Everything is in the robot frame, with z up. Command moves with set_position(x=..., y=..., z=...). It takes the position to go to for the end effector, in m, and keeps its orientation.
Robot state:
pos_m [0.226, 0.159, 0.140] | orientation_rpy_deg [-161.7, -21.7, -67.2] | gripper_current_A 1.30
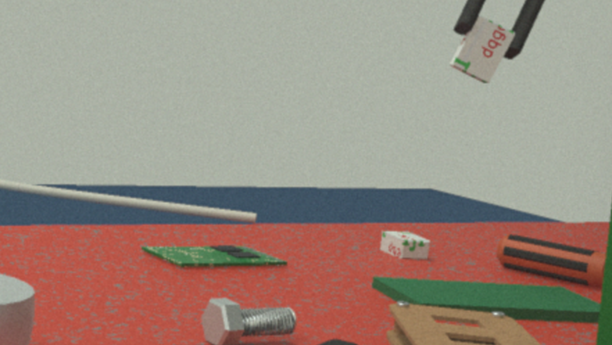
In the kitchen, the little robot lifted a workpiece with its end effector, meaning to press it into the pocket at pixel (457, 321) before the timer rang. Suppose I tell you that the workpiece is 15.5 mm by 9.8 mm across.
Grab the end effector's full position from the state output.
[0.226, 0.159, 0.140]
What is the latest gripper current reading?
1.30 A
